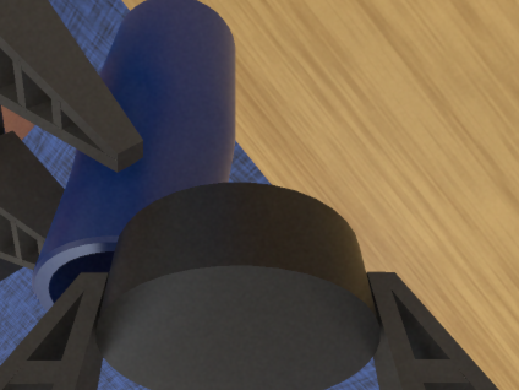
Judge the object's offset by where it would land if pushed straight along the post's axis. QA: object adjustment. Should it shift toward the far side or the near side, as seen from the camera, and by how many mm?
Far side, 11.1 mm
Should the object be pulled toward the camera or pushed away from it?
pushed
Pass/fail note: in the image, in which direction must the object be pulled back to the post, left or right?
Left
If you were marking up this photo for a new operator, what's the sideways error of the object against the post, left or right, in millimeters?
Right, 15.3 mm
